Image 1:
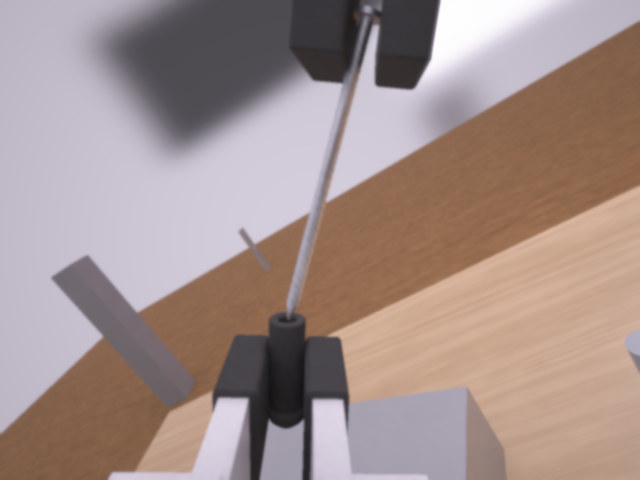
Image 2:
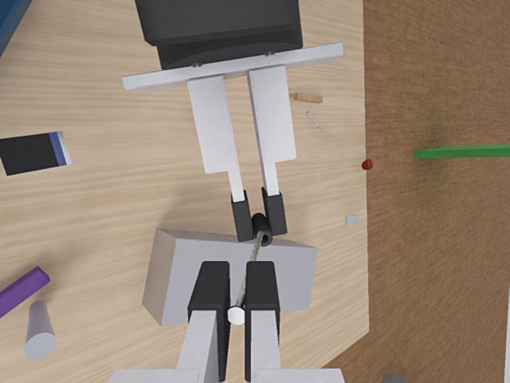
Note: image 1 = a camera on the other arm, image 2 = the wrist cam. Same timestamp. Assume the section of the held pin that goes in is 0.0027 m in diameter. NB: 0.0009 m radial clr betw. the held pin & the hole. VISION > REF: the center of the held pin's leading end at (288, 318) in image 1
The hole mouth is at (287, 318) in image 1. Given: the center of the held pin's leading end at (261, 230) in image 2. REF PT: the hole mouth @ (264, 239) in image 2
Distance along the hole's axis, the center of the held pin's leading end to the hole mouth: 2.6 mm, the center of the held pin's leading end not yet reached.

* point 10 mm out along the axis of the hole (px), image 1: (287, 278)
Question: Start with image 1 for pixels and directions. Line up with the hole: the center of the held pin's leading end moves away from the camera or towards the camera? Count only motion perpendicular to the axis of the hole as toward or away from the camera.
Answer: away
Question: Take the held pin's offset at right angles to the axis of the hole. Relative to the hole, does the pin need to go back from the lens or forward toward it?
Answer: Back from the lens, 6.2 mm.
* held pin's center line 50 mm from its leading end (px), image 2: (244, 290)
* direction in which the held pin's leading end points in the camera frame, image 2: [0.14, -0.27, 0.95]
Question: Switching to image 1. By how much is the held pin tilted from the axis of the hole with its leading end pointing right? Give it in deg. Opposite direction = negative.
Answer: -13
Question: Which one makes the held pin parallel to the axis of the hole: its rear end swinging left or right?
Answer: left
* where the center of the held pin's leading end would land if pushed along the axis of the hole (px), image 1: (288, 329)
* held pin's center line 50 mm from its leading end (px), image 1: (349, 84)
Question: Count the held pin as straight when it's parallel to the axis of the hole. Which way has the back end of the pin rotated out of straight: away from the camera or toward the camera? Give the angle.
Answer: Toward the camera, 3°
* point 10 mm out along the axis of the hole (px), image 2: (266, 248)
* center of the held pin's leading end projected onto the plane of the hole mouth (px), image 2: (261, 228)
